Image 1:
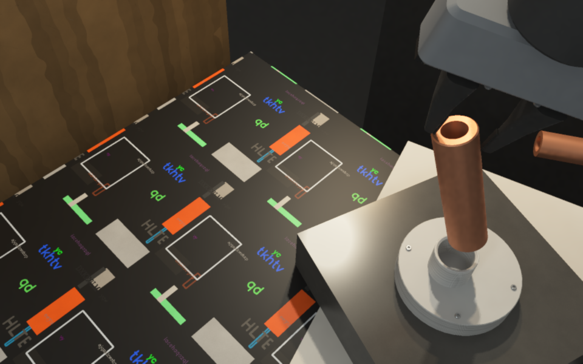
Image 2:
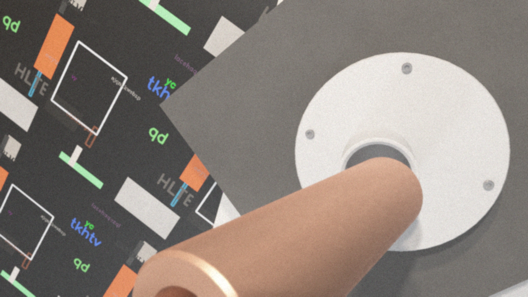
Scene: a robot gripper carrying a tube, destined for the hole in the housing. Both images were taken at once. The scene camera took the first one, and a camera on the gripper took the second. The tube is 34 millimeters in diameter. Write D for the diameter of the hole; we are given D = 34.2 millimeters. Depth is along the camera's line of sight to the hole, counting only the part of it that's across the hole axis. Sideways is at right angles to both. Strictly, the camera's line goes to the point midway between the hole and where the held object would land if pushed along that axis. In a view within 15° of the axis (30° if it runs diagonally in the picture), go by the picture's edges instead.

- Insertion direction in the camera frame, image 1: [-0.03, 0.61, 0.79]
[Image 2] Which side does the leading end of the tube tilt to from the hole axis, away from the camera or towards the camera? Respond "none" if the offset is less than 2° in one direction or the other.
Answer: Away
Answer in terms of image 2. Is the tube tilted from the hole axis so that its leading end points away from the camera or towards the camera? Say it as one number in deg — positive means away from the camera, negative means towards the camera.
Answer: 7
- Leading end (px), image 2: (383, 194)
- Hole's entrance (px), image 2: (377, 177)
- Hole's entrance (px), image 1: (456, 252)
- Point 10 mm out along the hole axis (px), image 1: (459, 247)
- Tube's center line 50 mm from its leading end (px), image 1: (462, 198)
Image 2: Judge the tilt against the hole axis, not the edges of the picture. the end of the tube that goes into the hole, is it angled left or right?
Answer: right
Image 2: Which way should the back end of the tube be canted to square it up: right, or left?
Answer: It should be canted right.
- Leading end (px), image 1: (467, 236)
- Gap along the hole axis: 27 mm
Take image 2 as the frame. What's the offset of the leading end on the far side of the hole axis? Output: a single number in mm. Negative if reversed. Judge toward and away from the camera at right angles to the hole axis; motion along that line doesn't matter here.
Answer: 0
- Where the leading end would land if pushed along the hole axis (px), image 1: (459, 252)
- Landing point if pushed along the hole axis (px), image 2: (382, 176)
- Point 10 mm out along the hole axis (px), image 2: (377, 183)
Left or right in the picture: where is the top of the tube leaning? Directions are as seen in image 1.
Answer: Left
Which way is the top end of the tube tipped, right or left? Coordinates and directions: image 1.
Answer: It's tipped left.
